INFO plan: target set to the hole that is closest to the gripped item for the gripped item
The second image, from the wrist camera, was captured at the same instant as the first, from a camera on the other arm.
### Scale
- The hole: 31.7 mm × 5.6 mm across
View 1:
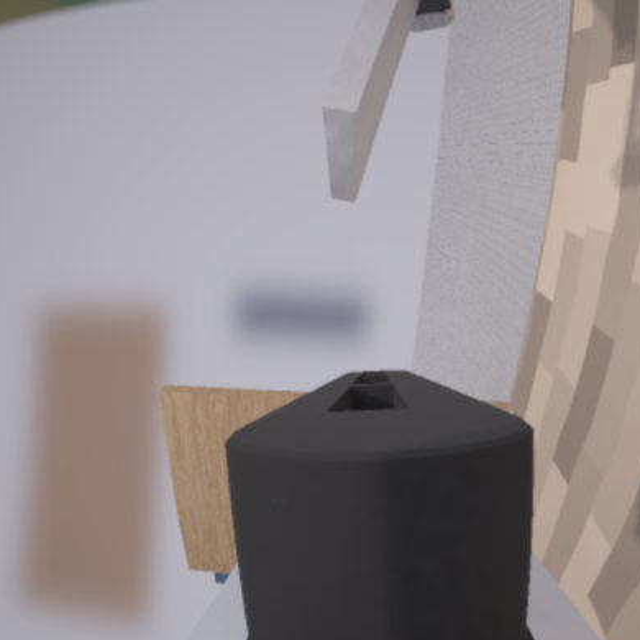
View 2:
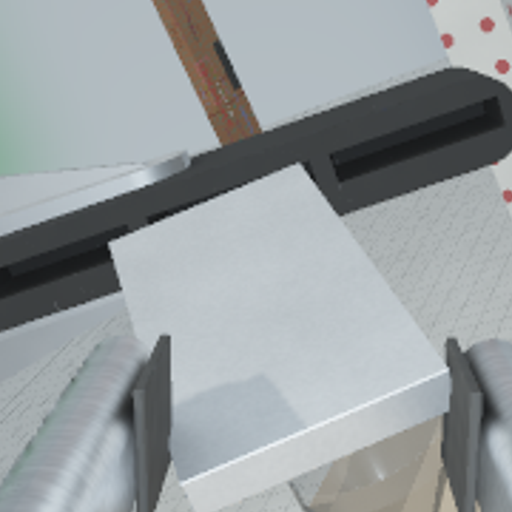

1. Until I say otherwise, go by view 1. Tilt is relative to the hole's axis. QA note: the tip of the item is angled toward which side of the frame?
Left

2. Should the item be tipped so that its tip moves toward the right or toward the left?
Its tip should move toward the right.

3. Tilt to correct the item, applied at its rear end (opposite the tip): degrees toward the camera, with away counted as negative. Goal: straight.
9°

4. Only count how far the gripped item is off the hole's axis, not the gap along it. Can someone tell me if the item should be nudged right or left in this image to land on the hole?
It should be nudged right.

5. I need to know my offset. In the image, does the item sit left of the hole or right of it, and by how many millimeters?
Left of it, 3.9 mm

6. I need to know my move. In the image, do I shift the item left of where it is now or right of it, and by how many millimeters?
Right of it, 3.9 mm
